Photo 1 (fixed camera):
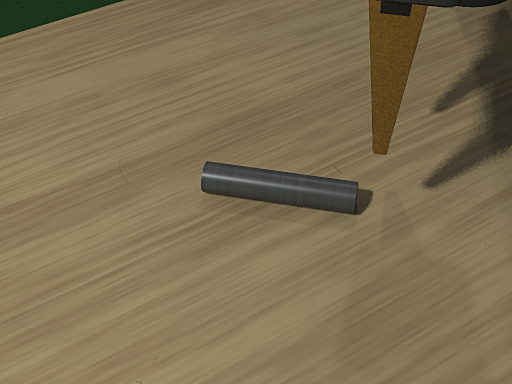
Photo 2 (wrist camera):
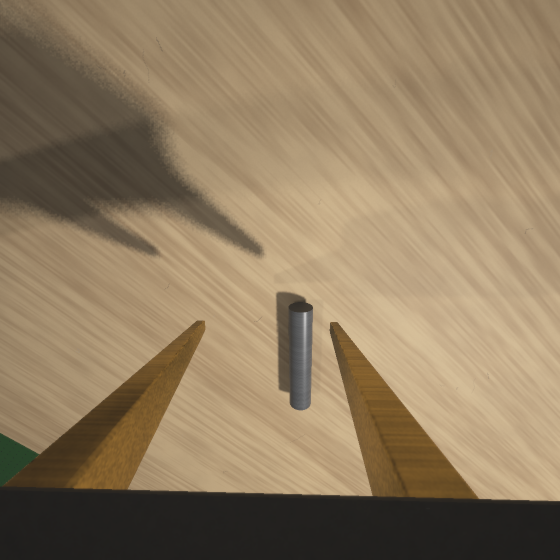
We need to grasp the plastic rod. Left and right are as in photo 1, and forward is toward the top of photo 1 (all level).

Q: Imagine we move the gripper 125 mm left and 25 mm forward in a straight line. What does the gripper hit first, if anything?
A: Nothing
